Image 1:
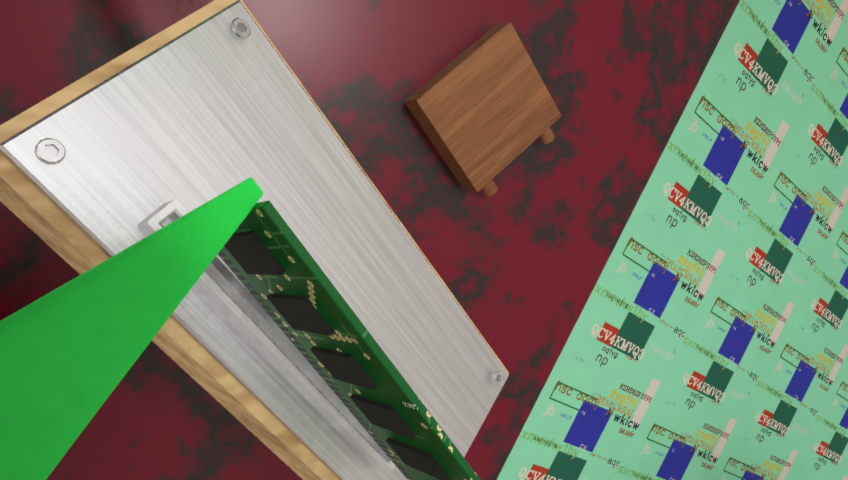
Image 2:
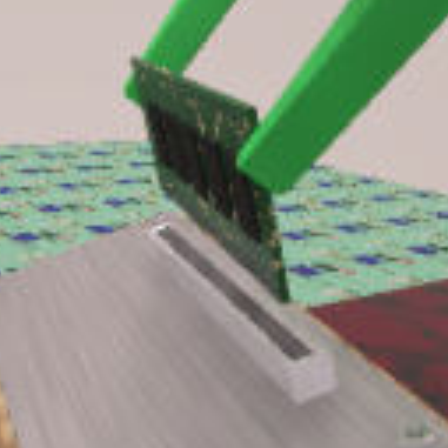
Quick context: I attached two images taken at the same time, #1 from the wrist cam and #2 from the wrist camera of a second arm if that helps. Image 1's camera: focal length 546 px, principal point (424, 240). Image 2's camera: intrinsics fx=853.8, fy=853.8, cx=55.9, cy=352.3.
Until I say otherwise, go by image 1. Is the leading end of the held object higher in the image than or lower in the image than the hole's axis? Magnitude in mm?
1.8 mm lower
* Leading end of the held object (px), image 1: (314, 364)
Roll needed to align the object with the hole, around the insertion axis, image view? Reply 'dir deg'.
ccw 3
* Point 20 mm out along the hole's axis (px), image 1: (345, 360)
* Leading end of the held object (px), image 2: (212, 234)
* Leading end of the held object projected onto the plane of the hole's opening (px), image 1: (294, 360)
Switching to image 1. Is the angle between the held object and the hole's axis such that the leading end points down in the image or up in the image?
Up
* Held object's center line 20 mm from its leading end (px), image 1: (367, 378)
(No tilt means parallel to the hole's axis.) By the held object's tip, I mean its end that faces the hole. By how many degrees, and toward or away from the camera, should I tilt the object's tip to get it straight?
2 degrees, toward the camera.
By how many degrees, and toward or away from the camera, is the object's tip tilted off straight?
2 degrees, away from the camera.
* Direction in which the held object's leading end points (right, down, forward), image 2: [0.28, 0.86, 0.43]
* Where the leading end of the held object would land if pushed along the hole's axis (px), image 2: (223, 273)
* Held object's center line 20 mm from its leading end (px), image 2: (192, 139)
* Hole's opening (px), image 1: (296, 352)
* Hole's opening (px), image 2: (217, 277)
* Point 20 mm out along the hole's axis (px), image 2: (193, 188)
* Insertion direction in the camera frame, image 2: [0.32, 0.84, 0.43]
